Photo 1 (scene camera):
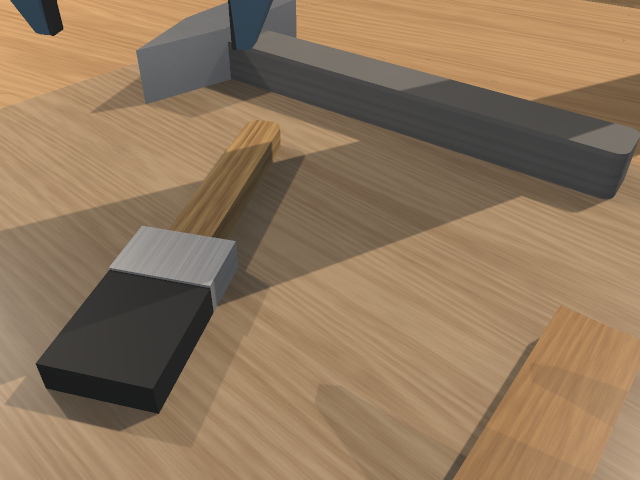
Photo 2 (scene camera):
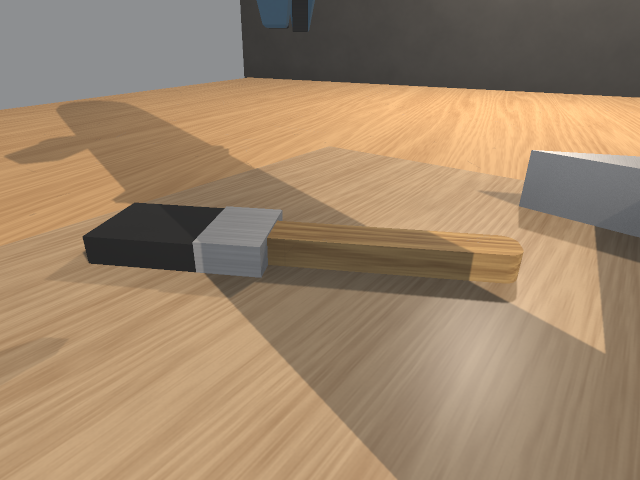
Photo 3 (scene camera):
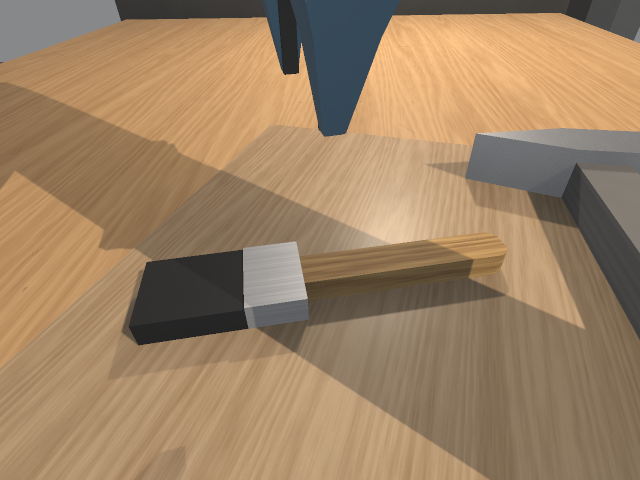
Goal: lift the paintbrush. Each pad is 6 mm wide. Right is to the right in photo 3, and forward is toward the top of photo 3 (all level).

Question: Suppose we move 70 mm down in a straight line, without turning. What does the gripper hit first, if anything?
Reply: Nothing
